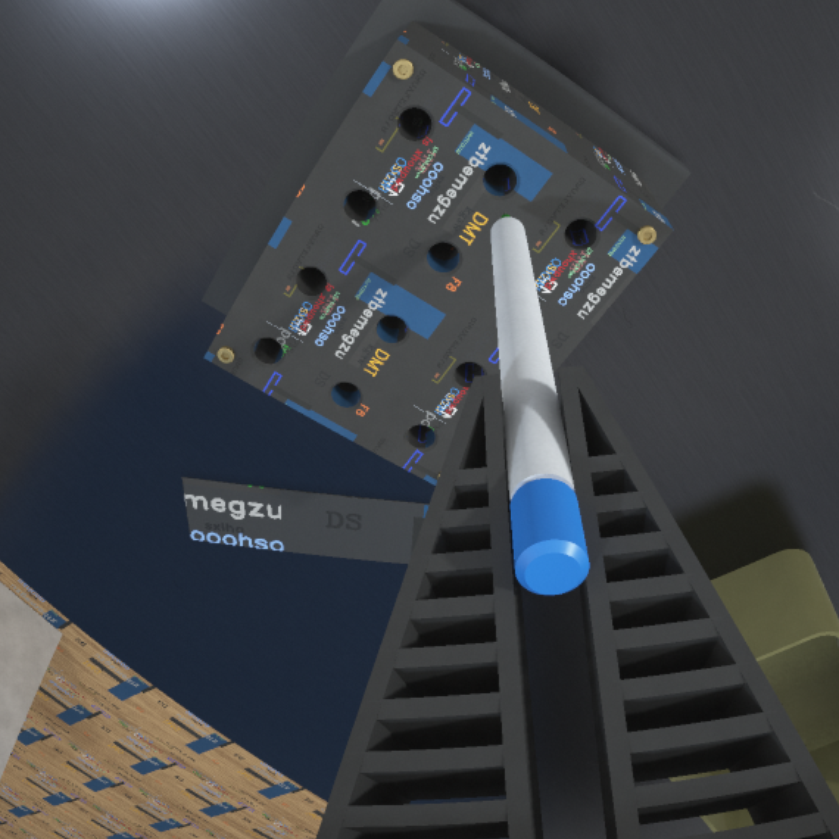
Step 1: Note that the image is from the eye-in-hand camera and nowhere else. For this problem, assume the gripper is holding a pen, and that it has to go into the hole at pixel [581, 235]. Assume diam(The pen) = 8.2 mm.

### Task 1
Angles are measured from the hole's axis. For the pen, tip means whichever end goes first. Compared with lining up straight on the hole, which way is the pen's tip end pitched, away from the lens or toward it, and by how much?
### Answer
Away from the lens, 3°
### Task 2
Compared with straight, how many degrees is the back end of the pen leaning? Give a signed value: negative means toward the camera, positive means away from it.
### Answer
-3°
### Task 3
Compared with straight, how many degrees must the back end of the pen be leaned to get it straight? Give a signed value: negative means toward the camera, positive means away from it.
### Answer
+3°
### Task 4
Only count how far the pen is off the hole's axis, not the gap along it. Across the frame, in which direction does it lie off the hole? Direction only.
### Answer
left
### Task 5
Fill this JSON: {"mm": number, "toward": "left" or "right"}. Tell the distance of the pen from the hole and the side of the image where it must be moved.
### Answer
{"mm": 18.6, "toward": "right"}
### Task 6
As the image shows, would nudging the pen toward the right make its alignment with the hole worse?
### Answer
No
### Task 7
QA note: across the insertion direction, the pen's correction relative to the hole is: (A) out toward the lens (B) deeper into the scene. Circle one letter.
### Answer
B
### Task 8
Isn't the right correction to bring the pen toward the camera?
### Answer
No
